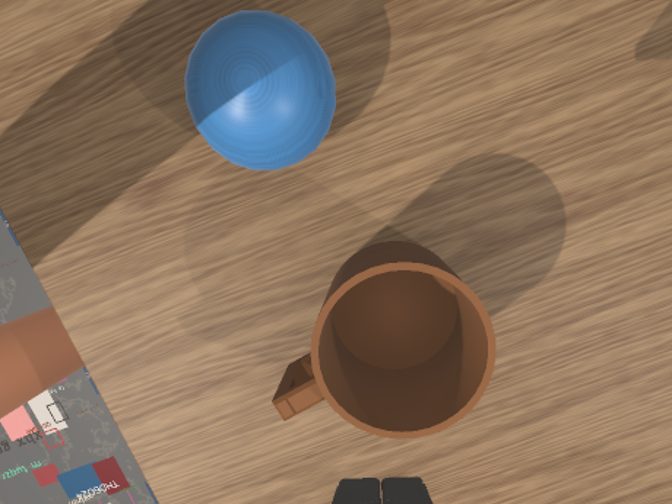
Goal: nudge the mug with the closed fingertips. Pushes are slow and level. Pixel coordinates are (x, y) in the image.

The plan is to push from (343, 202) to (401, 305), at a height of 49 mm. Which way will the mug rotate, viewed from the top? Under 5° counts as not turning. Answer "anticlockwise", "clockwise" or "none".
clockwise
